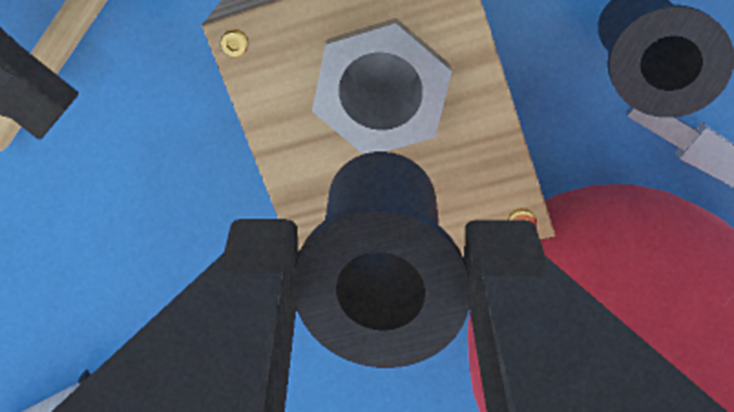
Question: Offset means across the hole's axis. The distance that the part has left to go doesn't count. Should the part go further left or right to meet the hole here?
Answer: left

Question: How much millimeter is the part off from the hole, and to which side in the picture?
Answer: 1.5 mm to the right

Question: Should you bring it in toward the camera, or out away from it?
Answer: In toward the camera

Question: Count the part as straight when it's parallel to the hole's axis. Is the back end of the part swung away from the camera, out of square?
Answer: No

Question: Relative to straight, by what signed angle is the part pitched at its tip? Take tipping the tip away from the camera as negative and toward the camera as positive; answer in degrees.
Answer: -2°
